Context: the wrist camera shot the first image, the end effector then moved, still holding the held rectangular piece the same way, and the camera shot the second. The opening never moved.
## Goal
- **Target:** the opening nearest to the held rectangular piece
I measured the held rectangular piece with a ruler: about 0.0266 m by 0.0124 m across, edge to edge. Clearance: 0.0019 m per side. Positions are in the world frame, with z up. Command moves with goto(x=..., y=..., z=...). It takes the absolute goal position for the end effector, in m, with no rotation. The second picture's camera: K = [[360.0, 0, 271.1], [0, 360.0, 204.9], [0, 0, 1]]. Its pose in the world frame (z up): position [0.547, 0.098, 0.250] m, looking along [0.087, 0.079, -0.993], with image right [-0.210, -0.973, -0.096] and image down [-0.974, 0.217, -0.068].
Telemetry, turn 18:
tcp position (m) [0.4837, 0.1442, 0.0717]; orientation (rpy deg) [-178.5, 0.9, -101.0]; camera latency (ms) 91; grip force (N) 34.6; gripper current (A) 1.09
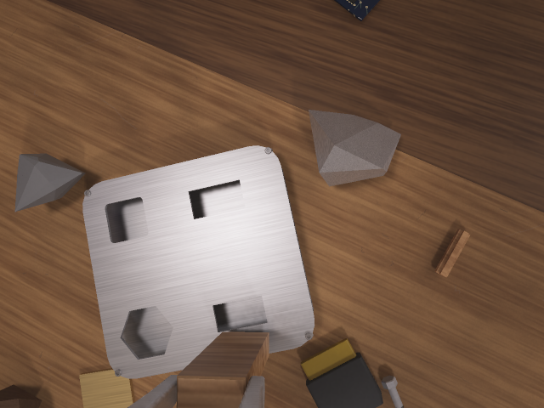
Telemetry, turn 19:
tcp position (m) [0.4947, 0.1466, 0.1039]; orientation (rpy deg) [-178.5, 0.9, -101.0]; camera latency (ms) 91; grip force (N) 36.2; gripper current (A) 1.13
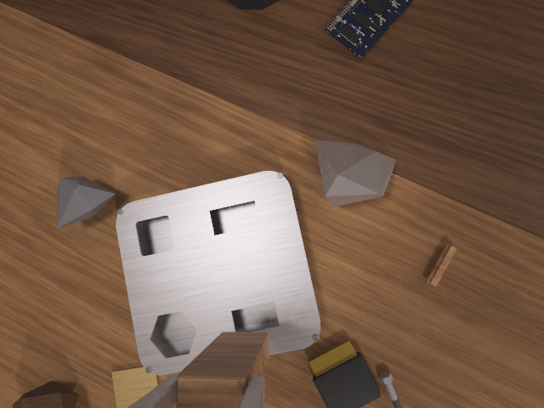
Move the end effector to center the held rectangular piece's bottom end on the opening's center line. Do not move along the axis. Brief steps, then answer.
Now at [0.4947, 0.1466, 0.1039]
Move by [0.0039, -0.0003, 0.0000]
x: 0.4947 + 0.0039 = 0.4986
y: 0.1466 - 0.0003 = 0.1463
z: 0.1039 + 0.0000 = 0.1039
Final answer: goto(x=0.4986, y=0.1463, z=0.1039)
